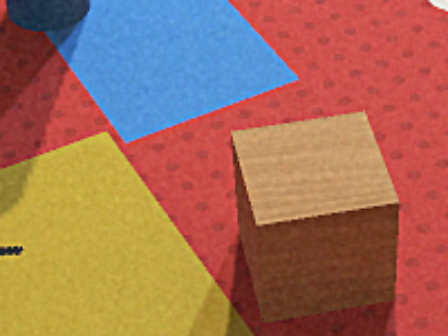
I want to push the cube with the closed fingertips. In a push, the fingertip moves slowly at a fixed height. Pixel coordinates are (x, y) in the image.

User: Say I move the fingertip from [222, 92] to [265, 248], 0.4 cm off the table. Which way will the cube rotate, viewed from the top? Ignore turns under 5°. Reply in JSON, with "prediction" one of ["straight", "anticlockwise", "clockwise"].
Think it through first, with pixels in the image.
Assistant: In the image, it goes mostly down.
The center of mass is at [313, 216]. Projected to the push's height, it's at [314, 251].
The push's line passes left of the center of mass.
Pushing down, left of the center of mass, turns it counterclockwise.
Answer: {"prediction": "anticlockwise"}
